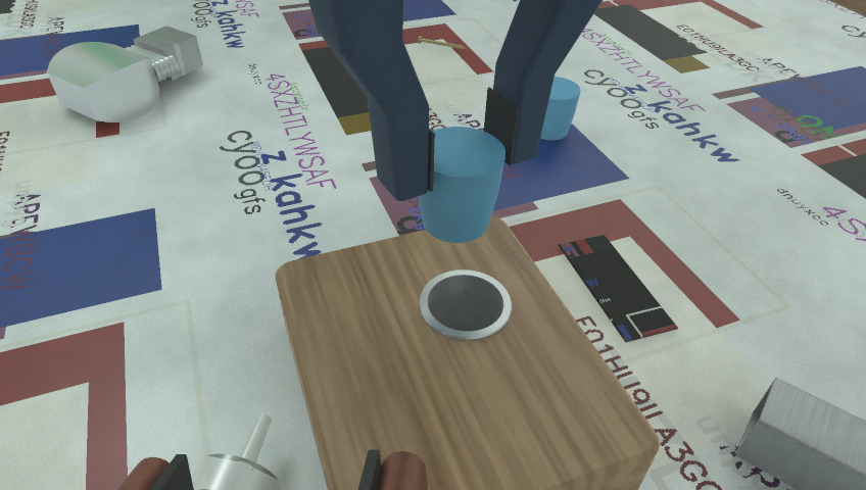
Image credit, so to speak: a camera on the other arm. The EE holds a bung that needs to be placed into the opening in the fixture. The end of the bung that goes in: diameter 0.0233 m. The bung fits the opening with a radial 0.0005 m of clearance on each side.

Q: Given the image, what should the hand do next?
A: Move the bung 4.8 mm right and 7.8 mm towards the camera. Then push it straight in.

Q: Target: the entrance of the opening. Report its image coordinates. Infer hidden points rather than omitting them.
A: (465, 301)

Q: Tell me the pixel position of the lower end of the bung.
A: (455, 221)

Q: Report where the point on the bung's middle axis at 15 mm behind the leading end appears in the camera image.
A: (458, 180)

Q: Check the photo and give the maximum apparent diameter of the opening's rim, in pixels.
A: 76

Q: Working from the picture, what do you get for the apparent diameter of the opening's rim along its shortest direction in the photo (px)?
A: 56

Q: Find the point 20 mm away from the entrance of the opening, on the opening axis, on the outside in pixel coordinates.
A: (469, 255)

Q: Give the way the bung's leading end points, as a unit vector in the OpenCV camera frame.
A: [-0.03, 0.74, 0.67]

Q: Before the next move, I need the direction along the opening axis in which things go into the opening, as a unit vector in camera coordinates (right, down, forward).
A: [-0.02, 0.74, 0.67]

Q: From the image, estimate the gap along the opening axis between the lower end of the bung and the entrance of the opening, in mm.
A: 26.4

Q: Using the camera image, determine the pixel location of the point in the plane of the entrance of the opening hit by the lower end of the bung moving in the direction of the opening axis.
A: (451, 283)

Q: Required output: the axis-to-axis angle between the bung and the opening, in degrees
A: 0
